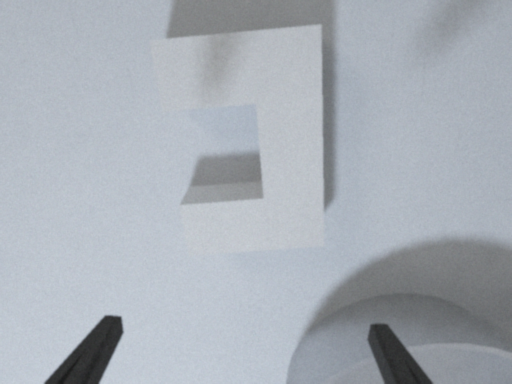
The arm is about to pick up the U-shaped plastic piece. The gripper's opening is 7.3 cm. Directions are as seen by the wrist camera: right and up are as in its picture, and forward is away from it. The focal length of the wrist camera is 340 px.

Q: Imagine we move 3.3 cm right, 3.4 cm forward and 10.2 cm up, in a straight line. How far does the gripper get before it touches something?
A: All the way

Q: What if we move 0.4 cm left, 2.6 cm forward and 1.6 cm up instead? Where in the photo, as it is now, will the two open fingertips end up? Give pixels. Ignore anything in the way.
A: (139, 253) and (335, 260)

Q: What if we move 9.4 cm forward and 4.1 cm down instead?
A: (187, 331) and (314, 335)

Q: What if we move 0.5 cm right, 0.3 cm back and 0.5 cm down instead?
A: (135, 346) and (388, 354)
